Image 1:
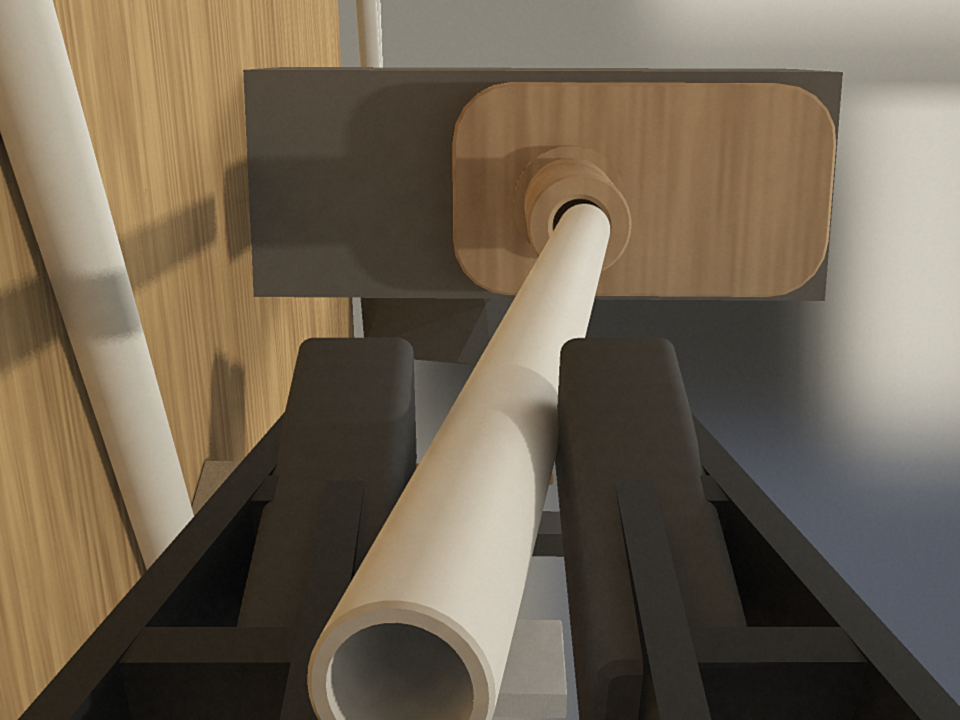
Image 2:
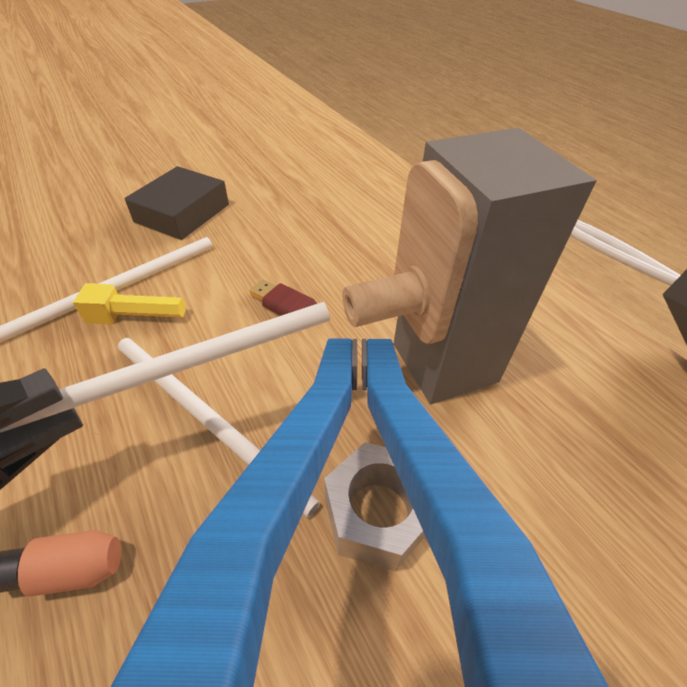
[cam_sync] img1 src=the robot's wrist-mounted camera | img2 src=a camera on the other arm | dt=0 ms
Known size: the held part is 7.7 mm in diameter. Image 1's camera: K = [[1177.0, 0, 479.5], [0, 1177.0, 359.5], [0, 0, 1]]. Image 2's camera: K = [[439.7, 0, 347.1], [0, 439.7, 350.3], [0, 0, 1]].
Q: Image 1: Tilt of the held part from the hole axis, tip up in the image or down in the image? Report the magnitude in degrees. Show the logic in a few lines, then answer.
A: Tip at (584, 229)
50 mm back along its center line: (558, 293)
If it were straight, that would be at (615, 298)
The difference has a component of 3.7 px up in the image
At about 9.09 px/mm, that's 3.7 / 9.09 = 0.4 mm
Its tail end leans asin(0.4 / 50) = 0° that way
=> 0°
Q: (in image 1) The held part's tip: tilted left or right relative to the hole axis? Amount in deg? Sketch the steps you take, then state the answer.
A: Tip at (584, 229)
50 mm back along its center line: (558, 293)
If it were straight, that would be at (615, 298)
The difference has a component of 56.3 px left
At about 9.28 px/mm, that's 56.3 / 9.28 = 6.1 mm
Its tail end leans asin(6.1 / 50) = 7° that way, so its tip points right
=> right, 7°
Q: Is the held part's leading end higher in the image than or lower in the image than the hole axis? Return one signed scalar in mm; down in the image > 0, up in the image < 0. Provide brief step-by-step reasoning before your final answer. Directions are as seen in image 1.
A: Tip at (584, 229), hole at (579, 226)
Gap along the axis ≈ 9.1 mm
Pushed straight in, it lands at (580, 221)
Its miss has a component of 4.8 px up in the image
Scale that way ≈ 6.37 px/mm
Offset = 4.8 / 6.37 = 0.8 mm
=> -0.8
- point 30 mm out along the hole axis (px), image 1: (594, 258)
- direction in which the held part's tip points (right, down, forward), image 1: [0.14, -0.24, 0.96]
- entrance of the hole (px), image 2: (349, 307)
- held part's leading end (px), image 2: (326, 311)
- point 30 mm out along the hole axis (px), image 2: (274, 325)
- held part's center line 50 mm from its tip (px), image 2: (199, 354)
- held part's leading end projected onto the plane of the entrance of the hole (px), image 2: (348, 306)
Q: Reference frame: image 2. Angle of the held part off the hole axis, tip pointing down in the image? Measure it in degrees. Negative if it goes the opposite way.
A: -5
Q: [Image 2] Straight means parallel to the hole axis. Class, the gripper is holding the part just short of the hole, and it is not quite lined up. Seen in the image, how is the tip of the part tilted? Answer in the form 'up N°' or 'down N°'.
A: up 5°
